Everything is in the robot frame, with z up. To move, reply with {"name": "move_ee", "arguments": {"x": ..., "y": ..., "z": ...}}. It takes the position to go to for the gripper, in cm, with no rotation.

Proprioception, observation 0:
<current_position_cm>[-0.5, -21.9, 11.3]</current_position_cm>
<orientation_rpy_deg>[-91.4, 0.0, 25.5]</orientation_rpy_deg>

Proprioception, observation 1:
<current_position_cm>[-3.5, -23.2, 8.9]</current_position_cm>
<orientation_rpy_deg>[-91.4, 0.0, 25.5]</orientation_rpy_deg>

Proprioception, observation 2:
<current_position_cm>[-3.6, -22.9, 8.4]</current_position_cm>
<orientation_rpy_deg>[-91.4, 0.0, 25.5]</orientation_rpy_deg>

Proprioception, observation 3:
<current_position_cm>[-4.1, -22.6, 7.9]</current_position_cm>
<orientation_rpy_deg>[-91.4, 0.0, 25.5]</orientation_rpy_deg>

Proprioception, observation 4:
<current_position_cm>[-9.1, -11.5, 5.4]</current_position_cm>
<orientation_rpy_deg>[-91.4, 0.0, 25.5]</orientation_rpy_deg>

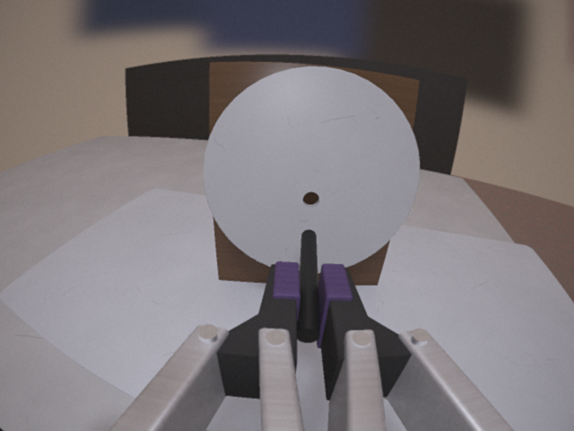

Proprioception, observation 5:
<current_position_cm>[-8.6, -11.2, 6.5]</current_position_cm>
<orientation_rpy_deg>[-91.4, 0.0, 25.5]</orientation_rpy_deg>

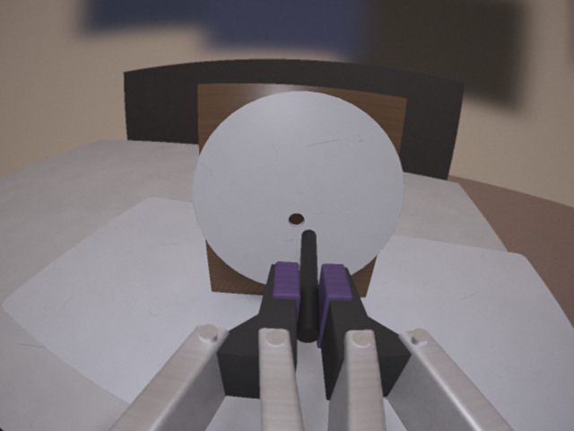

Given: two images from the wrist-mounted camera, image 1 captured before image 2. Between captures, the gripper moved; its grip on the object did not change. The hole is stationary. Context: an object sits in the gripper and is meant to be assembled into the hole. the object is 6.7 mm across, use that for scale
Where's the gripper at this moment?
[-8.6, -11.2, 6.5]
